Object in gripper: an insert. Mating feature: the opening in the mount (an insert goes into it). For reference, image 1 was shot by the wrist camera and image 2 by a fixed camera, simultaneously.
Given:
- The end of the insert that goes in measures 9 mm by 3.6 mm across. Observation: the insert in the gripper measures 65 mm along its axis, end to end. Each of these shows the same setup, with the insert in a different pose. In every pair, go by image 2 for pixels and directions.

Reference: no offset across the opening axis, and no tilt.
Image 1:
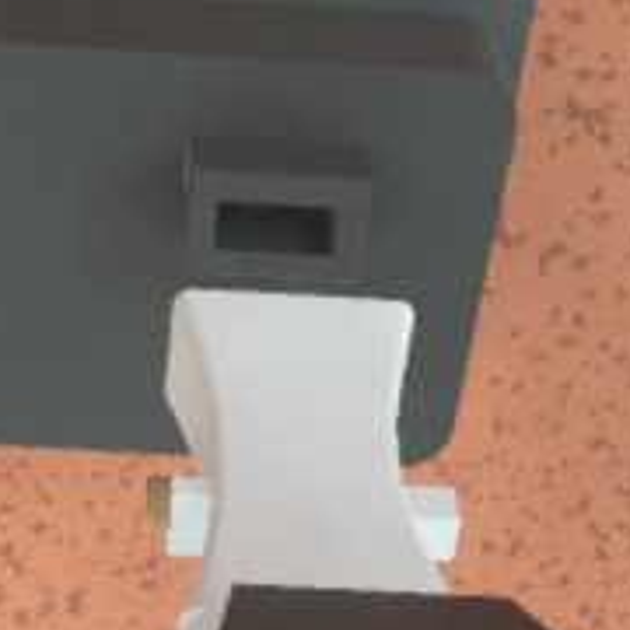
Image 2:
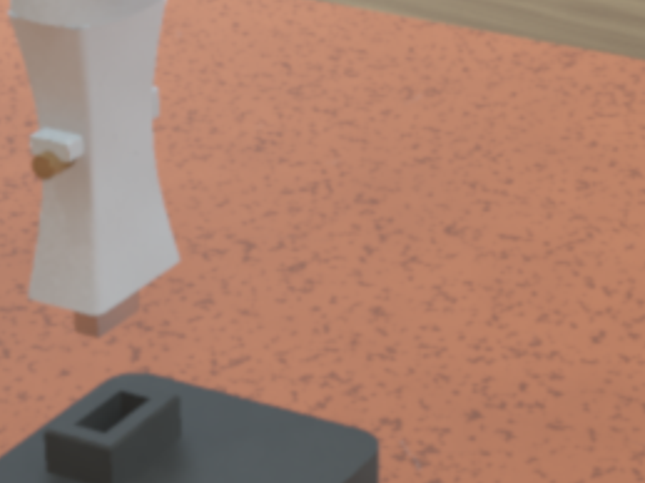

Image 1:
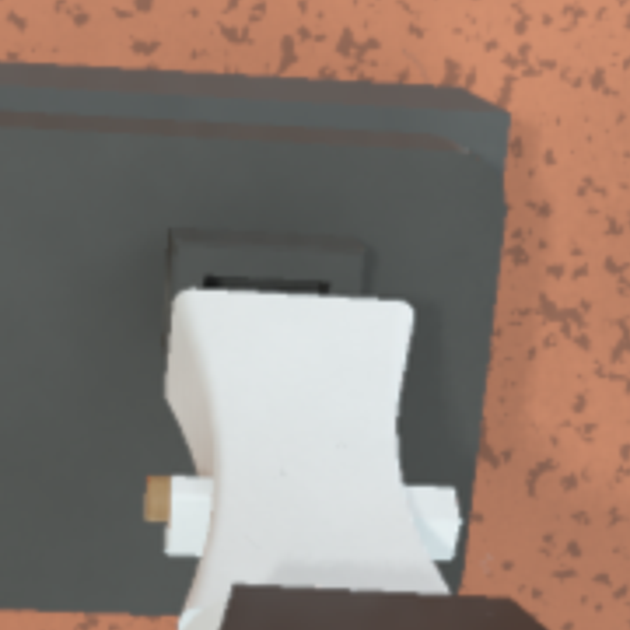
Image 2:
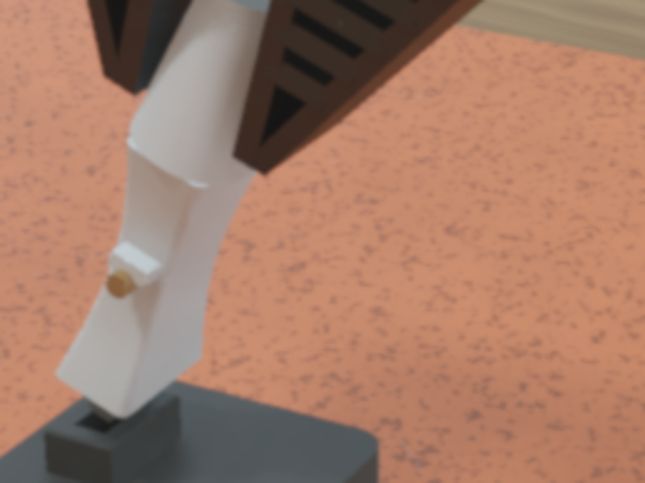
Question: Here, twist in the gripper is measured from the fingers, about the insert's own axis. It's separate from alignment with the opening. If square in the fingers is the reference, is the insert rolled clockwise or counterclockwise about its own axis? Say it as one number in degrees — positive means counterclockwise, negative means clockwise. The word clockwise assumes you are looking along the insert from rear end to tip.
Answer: 0

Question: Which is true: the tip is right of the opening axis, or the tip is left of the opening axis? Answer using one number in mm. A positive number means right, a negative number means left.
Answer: +1

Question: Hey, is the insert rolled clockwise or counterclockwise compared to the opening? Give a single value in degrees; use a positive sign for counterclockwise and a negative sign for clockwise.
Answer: 0

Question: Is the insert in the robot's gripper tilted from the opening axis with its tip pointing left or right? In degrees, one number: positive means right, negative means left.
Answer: -16

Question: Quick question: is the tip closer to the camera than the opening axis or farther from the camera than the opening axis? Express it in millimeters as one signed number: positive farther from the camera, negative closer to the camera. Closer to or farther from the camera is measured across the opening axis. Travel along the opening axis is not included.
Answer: +1

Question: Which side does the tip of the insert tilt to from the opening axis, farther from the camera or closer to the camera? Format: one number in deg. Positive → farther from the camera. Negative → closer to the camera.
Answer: +14
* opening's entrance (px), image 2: (112,411)

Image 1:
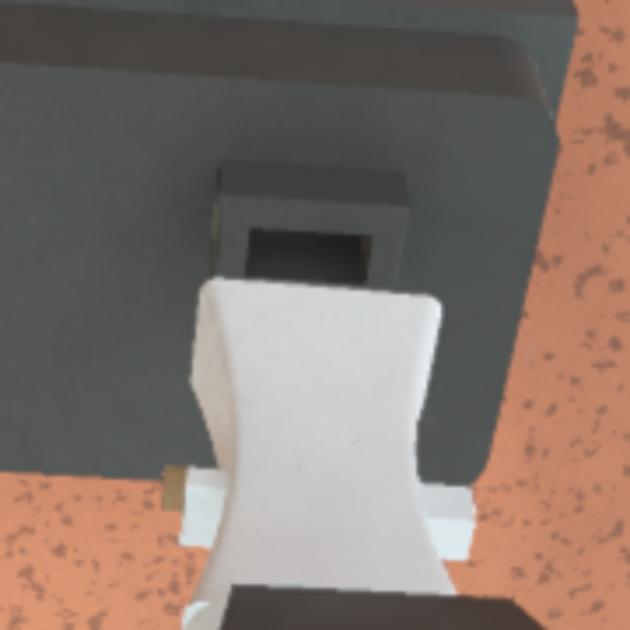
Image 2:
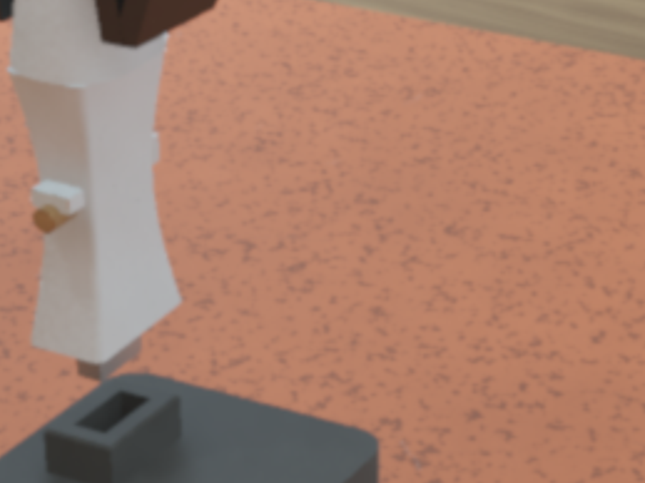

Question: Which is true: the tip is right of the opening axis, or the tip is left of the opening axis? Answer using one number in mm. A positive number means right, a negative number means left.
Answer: 0

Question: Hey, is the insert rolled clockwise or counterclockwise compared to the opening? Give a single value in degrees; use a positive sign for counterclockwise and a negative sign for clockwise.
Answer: 0

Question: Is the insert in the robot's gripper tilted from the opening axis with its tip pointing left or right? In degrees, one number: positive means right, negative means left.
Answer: +1

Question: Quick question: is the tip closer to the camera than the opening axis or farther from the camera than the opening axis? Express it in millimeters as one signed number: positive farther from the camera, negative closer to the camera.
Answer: 0

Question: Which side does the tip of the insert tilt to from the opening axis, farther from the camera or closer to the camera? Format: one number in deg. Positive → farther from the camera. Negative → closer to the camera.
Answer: +2
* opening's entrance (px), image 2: (112,411)

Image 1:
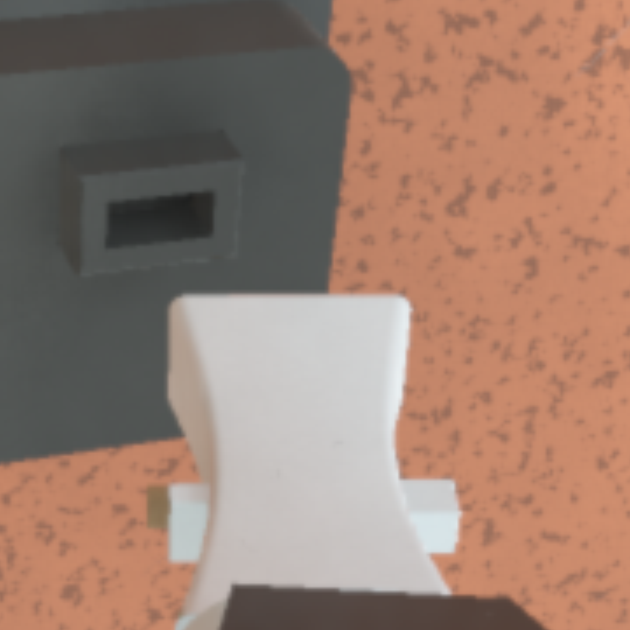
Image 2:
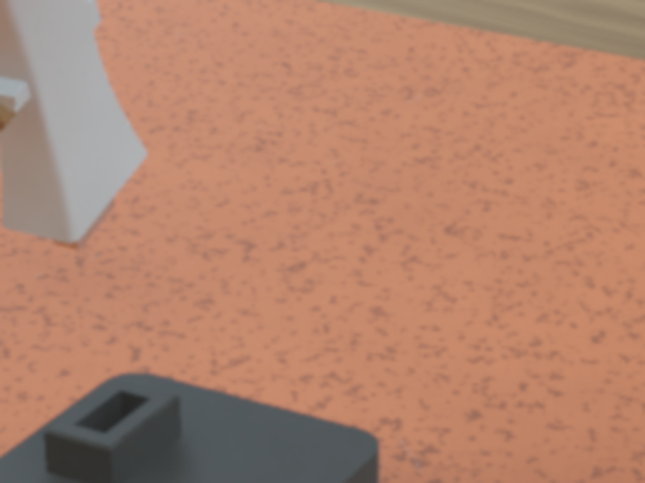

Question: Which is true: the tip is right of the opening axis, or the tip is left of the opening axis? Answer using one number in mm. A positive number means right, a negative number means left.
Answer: -2

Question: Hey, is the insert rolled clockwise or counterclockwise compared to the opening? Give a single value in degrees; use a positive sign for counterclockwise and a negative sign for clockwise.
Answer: +3

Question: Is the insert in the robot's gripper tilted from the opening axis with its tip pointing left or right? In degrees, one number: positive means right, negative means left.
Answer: +9

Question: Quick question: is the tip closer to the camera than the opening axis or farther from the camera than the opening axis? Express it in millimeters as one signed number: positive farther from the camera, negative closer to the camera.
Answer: +5

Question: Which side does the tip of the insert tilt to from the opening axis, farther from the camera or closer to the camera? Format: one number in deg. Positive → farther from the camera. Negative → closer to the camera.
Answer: +15
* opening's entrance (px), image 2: (112,411)

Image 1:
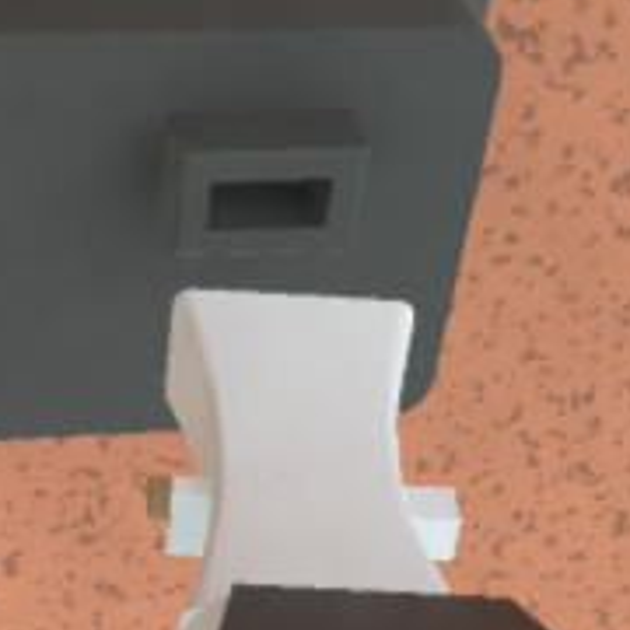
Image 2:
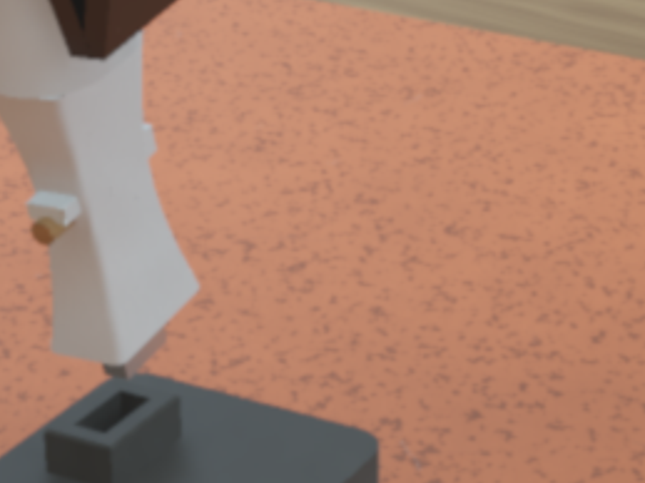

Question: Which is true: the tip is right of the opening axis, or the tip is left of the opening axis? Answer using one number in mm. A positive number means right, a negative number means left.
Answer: +3

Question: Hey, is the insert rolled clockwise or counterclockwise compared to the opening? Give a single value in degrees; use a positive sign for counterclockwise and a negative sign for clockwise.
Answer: 0

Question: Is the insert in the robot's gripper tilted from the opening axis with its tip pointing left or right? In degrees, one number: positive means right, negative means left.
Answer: +9

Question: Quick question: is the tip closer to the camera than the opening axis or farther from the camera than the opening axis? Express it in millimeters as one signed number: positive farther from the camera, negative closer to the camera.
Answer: -3

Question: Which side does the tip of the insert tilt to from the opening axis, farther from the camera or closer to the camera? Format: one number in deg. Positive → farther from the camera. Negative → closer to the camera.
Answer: +6
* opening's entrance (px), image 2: (112,411)

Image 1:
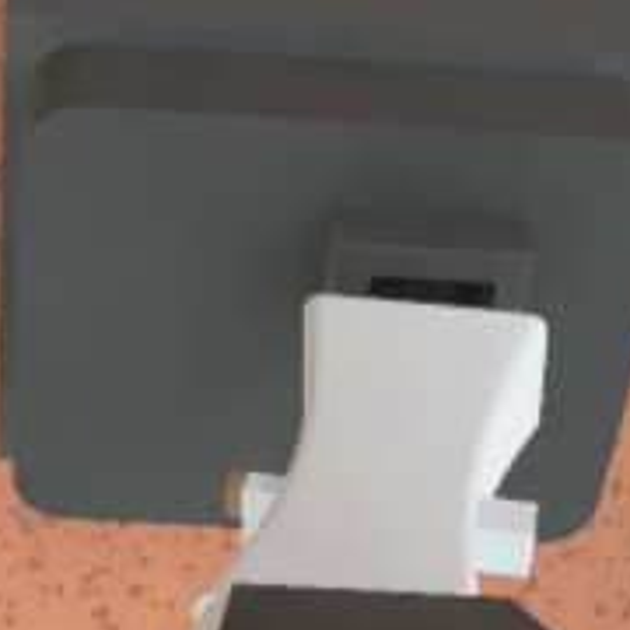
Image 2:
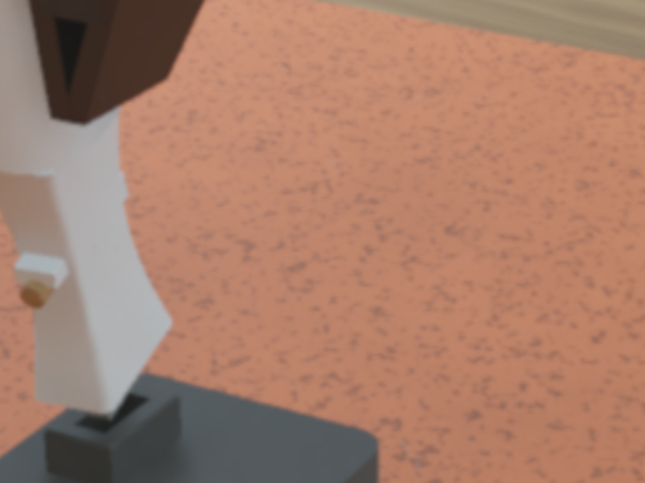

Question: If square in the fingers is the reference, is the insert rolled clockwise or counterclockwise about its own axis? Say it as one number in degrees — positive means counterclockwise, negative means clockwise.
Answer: +7

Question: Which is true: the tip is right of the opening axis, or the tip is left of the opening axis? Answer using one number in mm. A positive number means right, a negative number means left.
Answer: 0

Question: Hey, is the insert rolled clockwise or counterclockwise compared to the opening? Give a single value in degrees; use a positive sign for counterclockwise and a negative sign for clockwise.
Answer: +7

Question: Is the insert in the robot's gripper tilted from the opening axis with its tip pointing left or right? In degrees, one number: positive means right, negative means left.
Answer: +8

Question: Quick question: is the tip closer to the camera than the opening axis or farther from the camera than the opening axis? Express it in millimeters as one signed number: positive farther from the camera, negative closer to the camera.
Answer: 0

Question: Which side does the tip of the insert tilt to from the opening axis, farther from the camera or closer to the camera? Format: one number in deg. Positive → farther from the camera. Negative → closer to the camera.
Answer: +12
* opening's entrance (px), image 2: (112,411)
